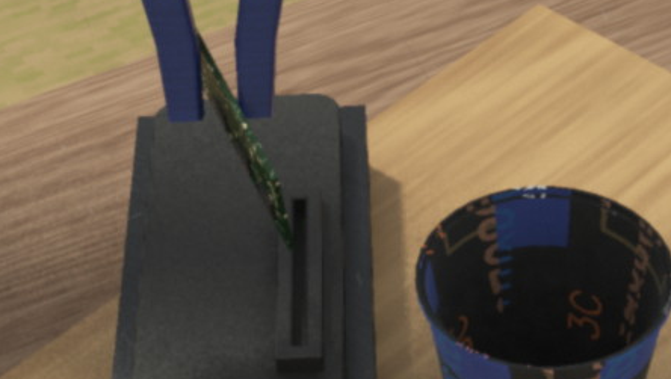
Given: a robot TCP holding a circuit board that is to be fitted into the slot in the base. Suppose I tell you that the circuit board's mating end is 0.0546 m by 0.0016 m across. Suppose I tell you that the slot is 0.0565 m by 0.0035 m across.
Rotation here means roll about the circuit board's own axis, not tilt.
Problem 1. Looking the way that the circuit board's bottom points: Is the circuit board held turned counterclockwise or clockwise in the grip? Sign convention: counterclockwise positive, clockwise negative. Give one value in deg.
24
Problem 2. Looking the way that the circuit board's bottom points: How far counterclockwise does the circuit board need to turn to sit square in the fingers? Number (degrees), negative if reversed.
-24
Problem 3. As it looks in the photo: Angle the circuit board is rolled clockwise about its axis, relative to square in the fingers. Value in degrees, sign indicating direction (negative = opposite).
-24
